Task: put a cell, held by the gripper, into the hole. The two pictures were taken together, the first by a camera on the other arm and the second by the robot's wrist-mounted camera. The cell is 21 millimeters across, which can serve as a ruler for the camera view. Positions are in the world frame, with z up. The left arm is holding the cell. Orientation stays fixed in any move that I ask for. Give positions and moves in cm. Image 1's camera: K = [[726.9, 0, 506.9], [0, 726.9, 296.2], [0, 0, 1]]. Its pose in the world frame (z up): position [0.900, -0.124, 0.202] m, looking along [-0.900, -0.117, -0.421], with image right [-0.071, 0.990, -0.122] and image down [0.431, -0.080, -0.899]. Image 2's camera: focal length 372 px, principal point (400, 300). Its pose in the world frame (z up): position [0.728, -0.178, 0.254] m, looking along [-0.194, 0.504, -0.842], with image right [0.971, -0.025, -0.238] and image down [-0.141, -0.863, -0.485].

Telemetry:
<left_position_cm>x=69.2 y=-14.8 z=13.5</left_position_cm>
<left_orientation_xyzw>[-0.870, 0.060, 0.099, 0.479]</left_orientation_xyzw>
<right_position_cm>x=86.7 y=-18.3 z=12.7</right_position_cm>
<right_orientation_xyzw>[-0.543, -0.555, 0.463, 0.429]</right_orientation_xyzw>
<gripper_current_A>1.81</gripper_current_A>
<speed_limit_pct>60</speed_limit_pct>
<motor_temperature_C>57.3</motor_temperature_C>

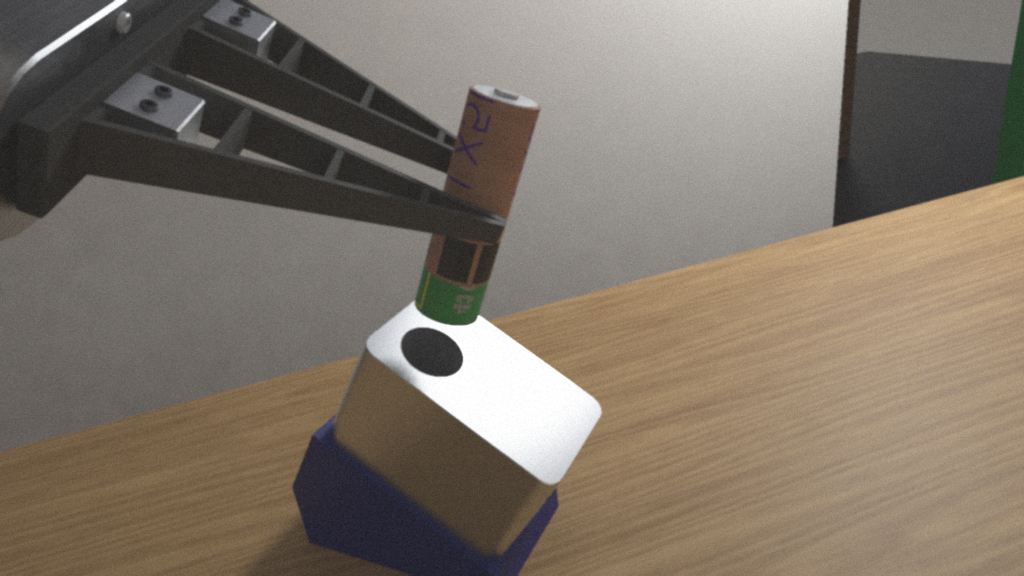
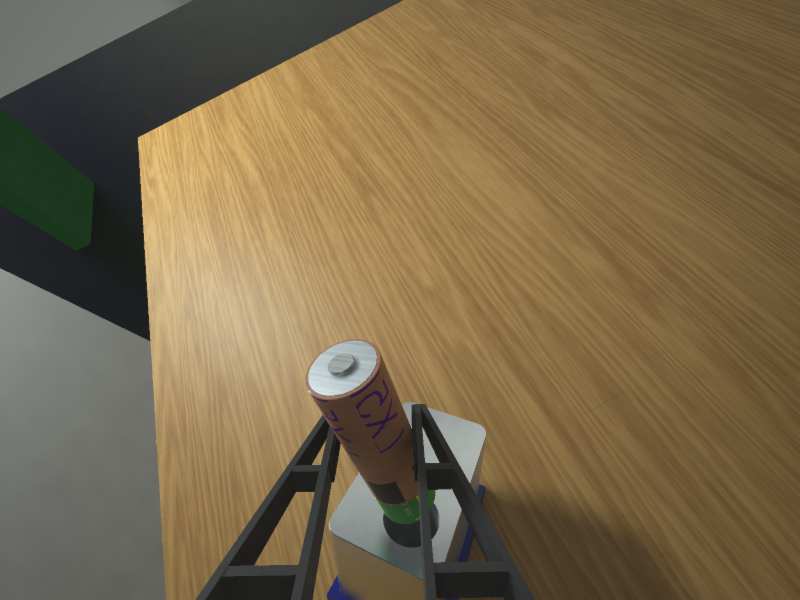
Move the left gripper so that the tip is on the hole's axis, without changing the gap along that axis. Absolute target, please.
x=69.3 y=-14.7 z=13.4

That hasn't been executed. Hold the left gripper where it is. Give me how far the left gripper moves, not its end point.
x=0.0 y=0.0 z=0.0
